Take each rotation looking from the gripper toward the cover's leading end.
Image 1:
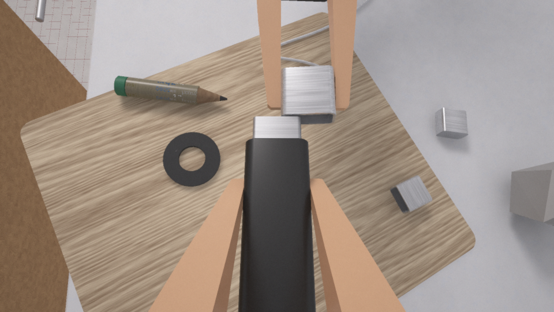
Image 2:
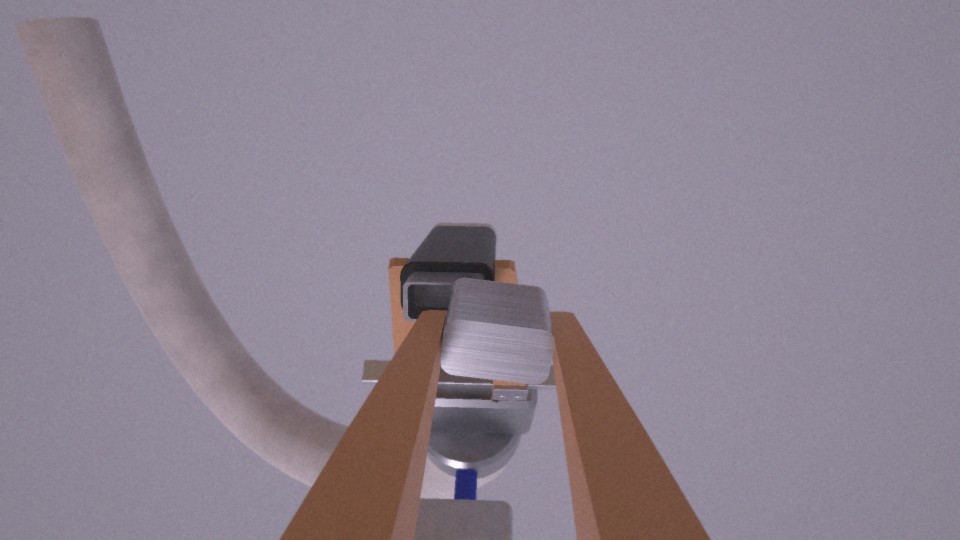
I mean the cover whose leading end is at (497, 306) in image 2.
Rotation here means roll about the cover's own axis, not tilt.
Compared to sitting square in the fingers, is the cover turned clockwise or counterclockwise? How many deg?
clockwise, 7.2°
